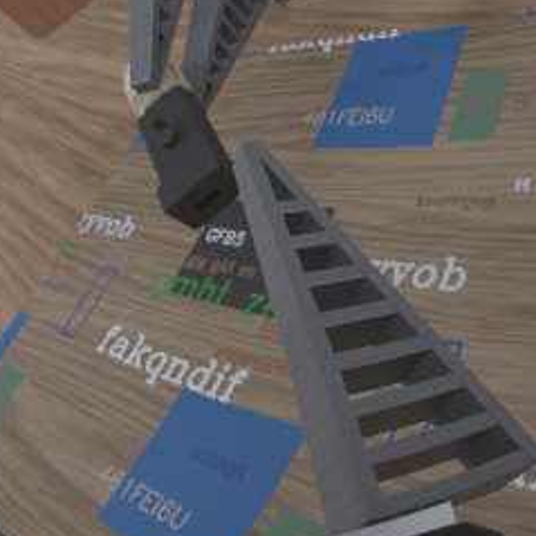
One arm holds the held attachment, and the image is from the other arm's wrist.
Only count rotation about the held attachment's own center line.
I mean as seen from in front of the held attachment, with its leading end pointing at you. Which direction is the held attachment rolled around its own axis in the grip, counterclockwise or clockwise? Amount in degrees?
Counterclockwise, 6 degrees
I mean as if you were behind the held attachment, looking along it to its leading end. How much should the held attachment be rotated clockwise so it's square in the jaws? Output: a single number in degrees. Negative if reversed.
-6
